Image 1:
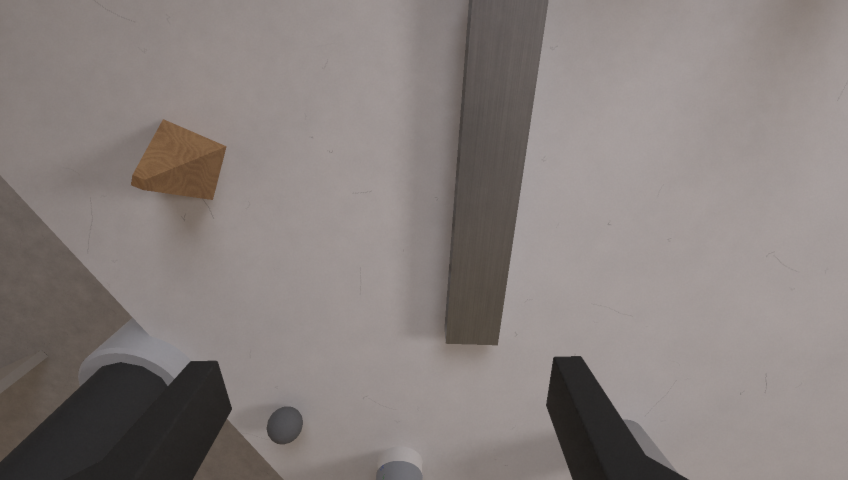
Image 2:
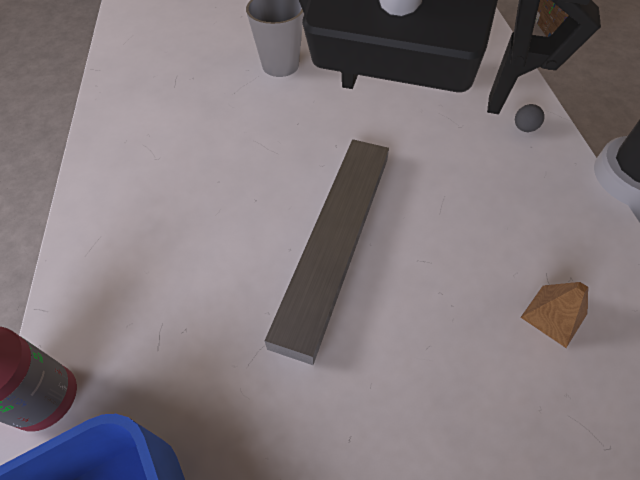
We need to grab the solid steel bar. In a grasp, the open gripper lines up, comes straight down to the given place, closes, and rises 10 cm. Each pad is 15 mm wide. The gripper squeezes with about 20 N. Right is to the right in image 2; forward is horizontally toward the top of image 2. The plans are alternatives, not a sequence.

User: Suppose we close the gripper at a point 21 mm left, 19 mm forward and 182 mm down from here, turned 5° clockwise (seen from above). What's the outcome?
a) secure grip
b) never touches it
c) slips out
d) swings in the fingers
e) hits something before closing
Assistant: e

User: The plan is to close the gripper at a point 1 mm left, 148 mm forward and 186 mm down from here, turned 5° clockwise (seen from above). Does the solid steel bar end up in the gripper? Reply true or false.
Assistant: false

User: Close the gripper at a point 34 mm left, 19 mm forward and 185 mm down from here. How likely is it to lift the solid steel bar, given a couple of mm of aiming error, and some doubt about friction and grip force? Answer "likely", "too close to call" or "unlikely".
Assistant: likely

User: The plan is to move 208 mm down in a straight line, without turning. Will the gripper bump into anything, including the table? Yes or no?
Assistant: Yes

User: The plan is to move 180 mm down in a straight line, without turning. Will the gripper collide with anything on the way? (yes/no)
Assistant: yes

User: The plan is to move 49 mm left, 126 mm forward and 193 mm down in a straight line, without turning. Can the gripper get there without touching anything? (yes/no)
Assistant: no
